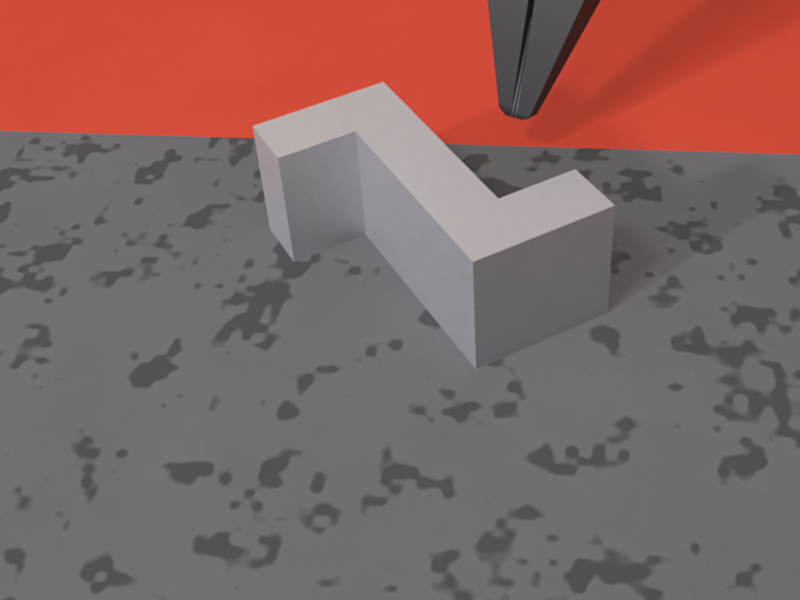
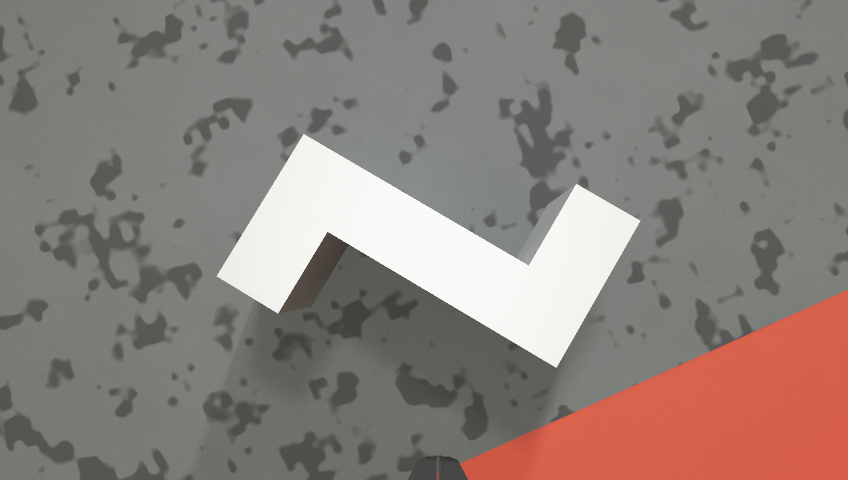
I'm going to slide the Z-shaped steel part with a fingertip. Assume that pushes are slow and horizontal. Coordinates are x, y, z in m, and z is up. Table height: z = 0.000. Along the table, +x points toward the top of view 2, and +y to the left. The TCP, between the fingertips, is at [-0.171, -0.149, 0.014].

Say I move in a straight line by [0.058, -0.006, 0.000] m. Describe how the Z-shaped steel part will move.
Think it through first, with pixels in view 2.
The push goes from [437, 462] to [461, 217].
In view 2, it goes mostly up.
The center of mass is at [428, 252].
The push's line passes right of the center of mass.
Pushing up, right of the center of mass, turns it counterclockwise.
Answer: It slides, and turns counterclockwise by about 30° (seen from above).
